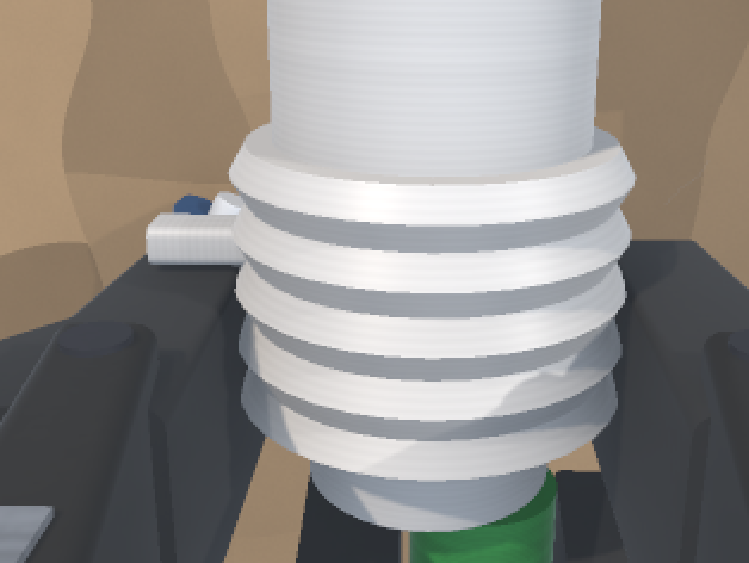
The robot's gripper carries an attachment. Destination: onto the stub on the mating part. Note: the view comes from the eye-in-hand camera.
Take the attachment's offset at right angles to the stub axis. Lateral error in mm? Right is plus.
-5.2 mm
